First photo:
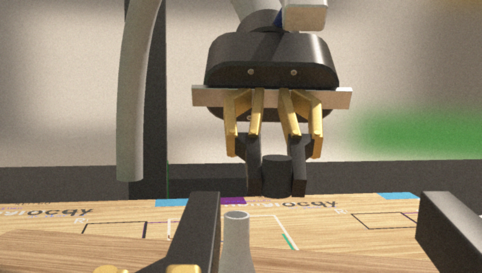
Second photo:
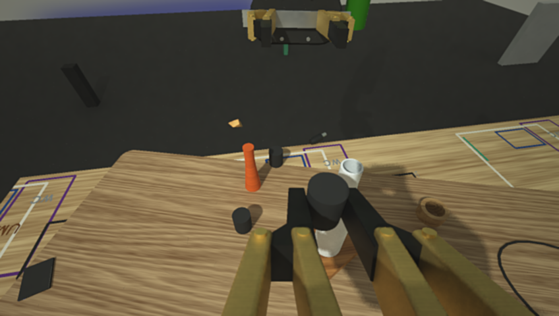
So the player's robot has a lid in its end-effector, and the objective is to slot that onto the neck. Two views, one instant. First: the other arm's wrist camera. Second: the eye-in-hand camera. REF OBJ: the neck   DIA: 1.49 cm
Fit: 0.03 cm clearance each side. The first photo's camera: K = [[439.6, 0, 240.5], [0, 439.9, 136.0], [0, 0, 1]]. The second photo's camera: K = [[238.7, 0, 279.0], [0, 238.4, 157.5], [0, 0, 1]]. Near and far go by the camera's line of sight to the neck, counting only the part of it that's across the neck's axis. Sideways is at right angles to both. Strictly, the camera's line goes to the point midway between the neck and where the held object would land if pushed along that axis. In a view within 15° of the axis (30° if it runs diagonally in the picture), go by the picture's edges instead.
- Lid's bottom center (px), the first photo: [276, 194]
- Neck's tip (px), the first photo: [236, 214]
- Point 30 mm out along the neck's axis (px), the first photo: [237, 162]
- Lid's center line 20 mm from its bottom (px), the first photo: [277, 164]
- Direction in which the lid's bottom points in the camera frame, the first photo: [-0.02, 0.99, 0.17]
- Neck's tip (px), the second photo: [352, 166]
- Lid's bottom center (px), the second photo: [321, 214]
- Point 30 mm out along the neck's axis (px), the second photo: [363, 130]
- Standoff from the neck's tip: 1.1 mm
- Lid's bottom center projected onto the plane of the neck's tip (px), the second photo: [321, 216]
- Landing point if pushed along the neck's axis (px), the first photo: [276, 196]
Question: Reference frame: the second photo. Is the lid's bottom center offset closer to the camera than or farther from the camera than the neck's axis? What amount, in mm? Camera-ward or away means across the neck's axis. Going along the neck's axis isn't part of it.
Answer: Closer, 43.5 mm
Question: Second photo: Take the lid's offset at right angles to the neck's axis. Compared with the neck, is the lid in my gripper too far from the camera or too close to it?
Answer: It's too close to the camera.
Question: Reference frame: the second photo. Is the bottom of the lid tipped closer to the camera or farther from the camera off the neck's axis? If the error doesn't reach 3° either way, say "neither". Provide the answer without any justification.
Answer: neither
